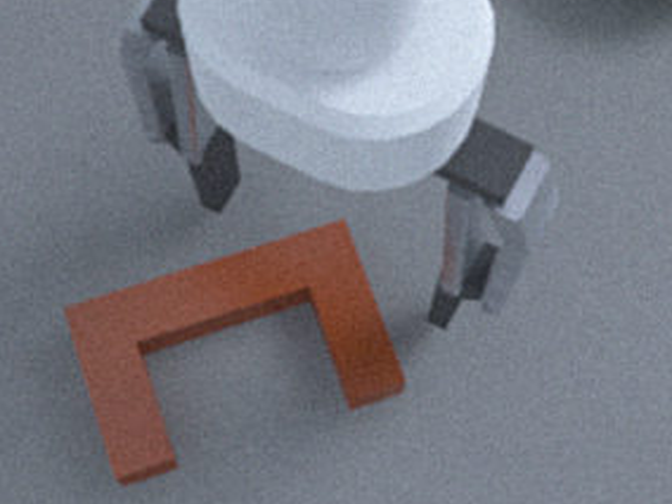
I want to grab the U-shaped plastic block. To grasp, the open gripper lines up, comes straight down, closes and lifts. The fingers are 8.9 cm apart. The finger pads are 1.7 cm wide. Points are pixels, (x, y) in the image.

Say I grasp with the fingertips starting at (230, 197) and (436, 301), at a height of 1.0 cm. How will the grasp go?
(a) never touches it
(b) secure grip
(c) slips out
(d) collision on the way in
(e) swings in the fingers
c
